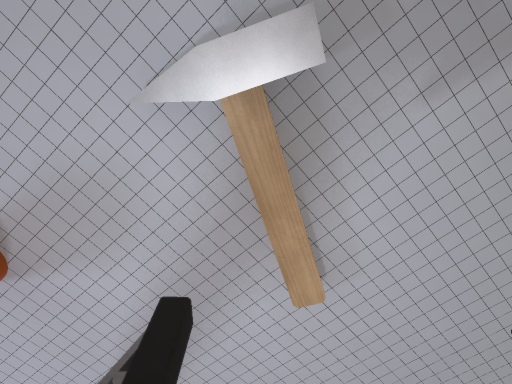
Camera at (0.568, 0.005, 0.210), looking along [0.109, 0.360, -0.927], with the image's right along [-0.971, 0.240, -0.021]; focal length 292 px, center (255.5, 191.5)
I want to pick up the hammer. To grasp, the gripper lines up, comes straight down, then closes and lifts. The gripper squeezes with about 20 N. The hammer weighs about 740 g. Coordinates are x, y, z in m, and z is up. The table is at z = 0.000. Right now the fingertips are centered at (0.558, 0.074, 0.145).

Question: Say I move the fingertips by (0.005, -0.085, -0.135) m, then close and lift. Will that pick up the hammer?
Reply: No.
